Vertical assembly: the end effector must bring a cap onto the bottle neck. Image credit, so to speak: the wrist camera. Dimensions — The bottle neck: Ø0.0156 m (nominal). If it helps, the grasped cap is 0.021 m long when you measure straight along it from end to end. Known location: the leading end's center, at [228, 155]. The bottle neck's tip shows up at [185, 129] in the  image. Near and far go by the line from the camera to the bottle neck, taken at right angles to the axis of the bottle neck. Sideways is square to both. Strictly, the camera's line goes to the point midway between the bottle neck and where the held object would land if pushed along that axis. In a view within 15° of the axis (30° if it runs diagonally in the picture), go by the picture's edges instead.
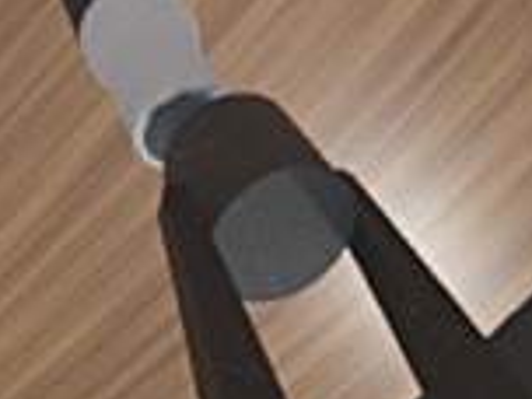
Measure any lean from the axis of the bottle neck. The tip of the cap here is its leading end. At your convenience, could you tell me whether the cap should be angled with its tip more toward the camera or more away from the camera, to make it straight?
Toward
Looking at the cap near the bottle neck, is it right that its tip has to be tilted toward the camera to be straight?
Yes
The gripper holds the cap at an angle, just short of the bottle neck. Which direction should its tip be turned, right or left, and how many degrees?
Right, 4 degrees
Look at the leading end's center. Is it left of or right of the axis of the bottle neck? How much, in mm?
3.8 mm right
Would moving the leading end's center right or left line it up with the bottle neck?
left
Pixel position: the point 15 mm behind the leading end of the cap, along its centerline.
[267, 212]
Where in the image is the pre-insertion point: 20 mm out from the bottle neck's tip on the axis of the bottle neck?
[227, 217]
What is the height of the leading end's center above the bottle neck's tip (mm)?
7.2
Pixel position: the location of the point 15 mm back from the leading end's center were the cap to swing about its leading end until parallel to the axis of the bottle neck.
[264, 224]
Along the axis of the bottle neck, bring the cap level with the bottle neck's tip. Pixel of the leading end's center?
[213, 126]
